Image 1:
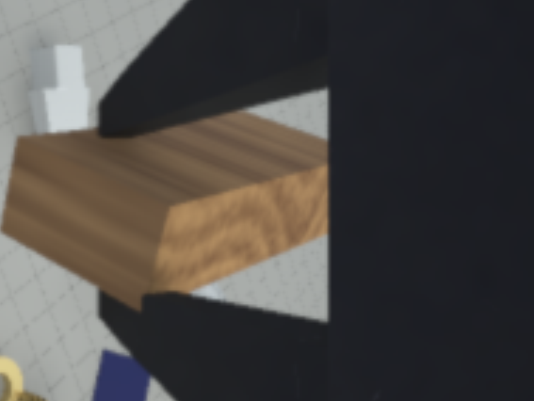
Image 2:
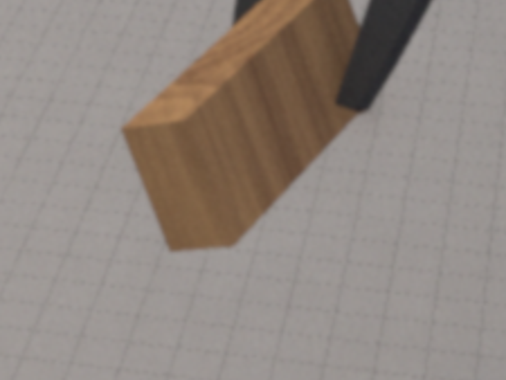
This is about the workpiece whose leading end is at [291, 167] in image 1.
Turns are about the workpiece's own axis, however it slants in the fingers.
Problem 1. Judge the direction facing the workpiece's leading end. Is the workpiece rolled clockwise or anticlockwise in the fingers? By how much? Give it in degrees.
22.7° anticlockwise

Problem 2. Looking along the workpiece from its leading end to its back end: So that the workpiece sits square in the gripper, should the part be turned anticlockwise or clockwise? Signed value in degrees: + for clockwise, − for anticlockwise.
22.7

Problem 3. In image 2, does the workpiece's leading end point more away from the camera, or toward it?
Toward
